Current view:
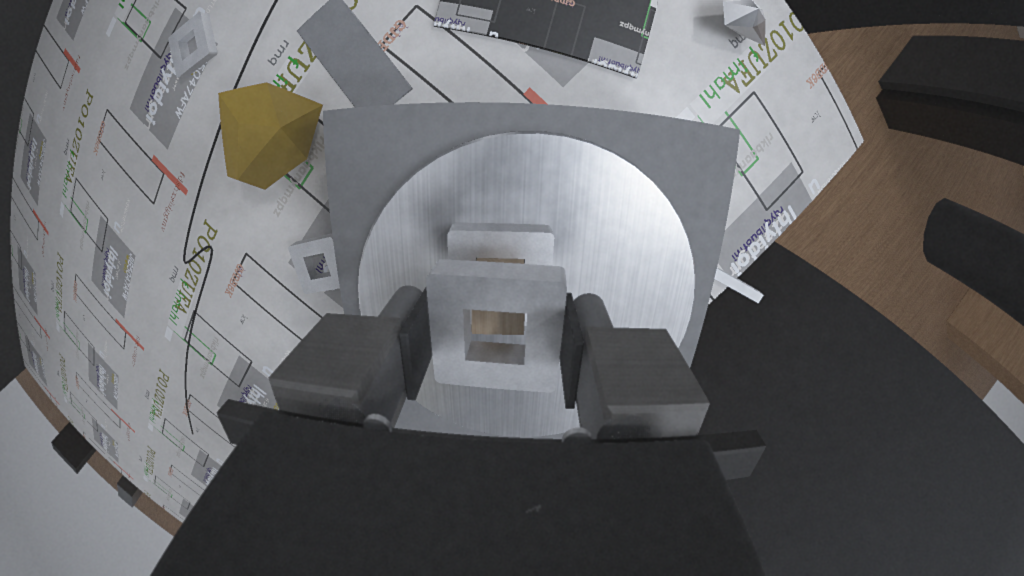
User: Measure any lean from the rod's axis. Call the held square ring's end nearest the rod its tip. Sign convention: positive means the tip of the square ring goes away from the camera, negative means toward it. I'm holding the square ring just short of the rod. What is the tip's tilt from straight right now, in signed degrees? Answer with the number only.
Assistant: -1.6
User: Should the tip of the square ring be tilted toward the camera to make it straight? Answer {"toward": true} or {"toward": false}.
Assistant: {"toward": false}
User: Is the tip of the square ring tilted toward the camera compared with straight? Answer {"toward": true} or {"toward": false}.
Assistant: {"toward": true}
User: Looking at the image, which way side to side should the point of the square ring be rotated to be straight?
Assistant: Left
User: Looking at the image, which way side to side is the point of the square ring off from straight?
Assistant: Right
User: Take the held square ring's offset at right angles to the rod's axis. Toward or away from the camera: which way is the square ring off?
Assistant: Away from the camera
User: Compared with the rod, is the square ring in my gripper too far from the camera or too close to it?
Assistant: It's too far from the camera.
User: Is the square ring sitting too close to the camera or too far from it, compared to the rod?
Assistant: Too far
